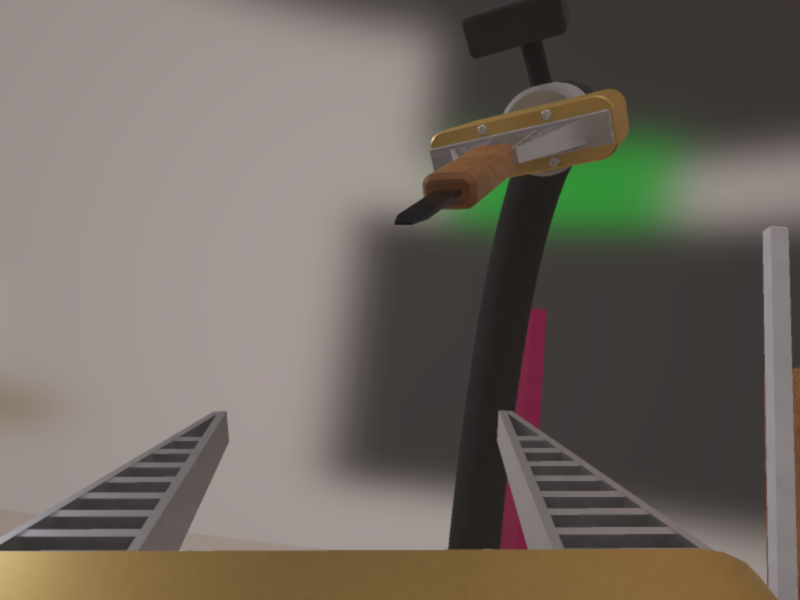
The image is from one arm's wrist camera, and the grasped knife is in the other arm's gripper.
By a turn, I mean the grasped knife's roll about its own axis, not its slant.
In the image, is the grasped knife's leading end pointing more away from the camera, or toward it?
toward
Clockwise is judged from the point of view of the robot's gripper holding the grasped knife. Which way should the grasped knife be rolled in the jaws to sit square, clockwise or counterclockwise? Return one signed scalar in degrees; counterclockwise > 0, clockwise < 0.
-9
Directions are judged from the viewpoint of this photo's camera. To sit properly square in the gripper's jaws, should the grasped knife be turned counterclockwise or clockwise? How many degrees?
counterclockwise, 9 degrees
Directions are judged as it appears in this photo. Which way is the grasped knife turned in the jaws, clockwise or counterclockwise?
clockwise
